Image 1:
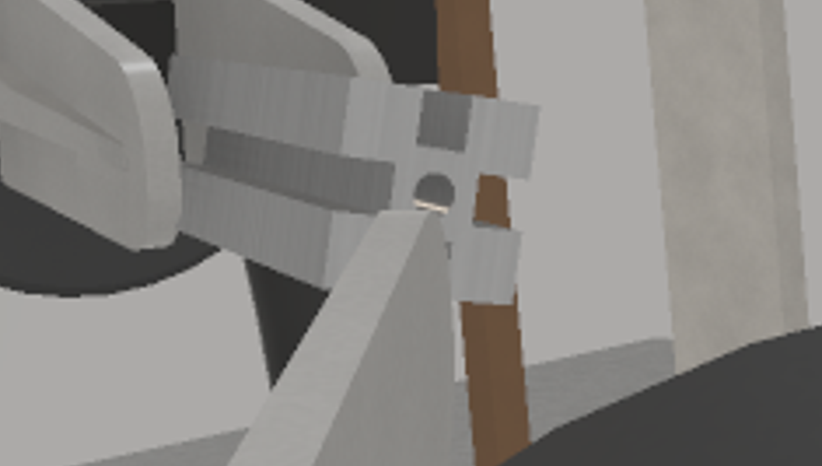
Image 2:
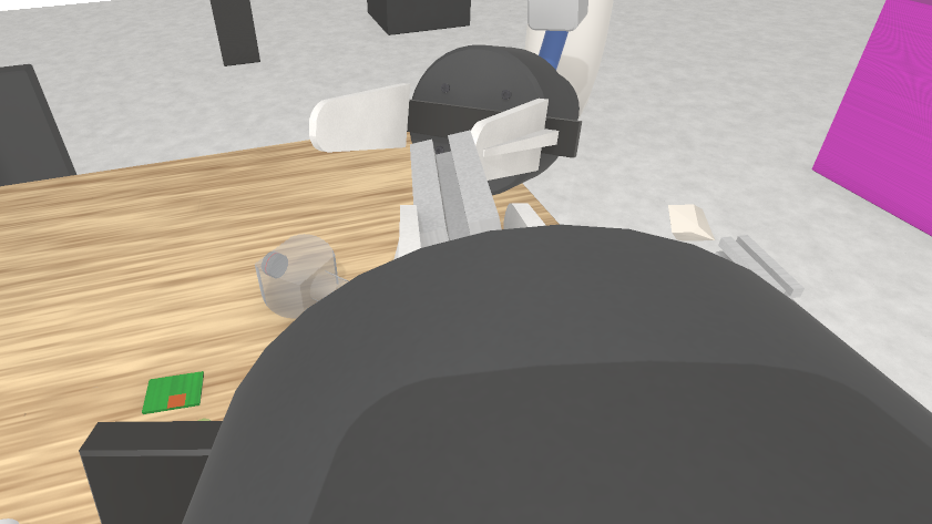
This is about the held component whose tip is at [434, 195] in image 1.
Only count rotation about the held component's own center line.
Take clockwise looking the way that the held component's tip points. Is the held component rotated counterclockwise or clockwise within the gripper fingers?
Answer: counterclockwise
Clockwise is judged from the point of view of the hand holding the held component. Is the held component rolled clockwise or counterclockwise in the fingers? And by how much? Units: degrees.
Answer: 13° counterclockwise
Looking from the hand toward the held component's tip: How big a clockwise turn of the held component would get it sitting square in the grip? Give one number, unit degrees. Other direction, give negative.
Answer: 13
